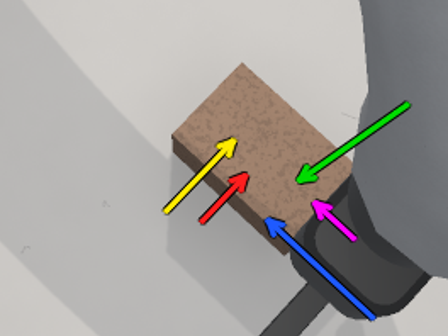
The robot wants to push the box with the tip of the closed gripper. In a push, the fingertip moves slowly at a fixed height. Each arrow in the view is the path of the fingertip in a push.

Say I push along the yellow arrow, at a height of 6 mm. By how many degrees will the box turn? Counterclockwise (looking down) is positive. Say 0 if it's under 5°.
-37
